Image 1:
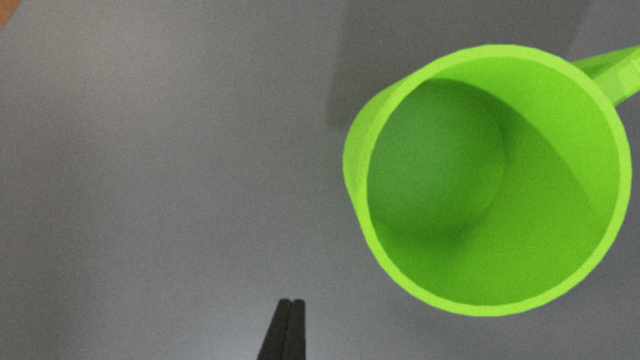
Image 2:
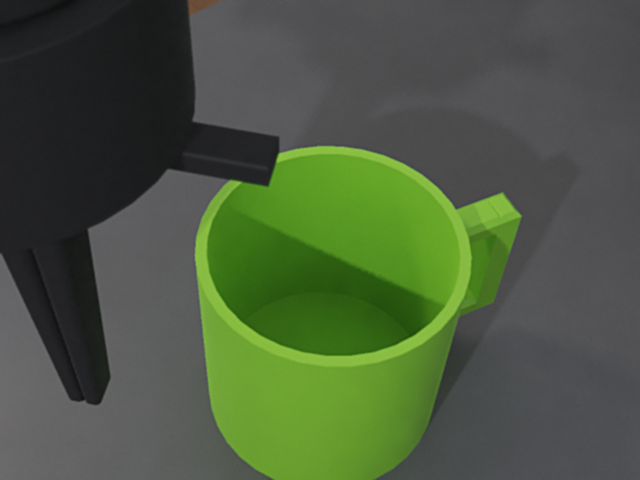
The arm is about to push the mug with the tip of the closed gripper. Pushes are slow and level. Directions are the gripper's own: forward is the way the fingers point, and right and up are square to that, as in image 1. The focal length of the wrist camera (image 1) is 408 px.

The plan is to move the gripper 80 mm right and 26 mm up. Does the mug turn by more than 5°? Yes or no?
Yes

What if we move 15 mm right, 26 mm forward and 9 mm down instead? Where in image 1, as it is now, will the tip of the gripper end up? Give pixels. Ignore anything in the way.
[328, 305]

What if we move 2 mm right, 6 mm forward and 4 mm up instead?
[298, 295]

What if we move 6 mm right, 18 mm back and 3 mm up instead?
[305, 325]

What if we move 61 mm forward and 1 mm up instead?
[300, 257]

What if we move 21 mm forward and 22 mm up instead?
[296, 241]

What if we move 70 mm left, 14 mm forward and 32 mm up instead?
[129, 217]

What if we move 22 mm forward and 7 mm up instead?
[296, 272]
